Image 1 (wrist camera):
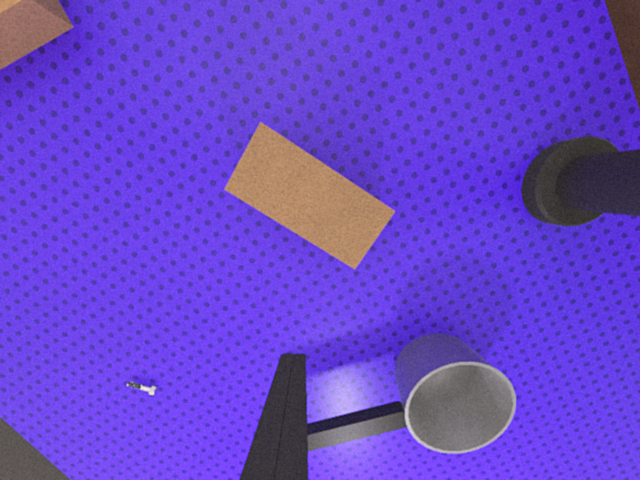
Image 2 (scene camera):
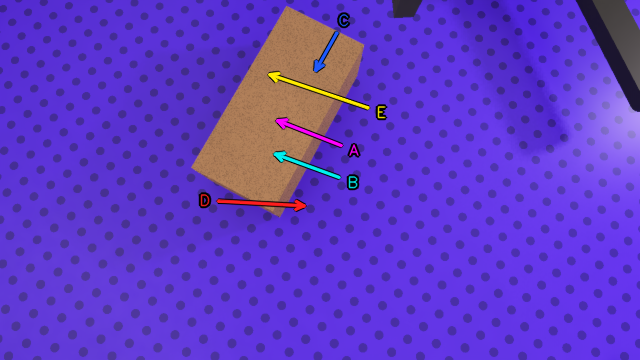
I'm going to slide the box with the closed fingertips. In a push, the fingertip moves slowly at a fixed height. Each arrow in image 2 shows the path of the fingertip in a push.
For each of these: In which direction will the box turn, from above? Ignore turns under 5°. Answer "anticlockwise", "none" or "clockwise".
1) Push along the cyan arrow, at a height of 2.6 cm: clockwise
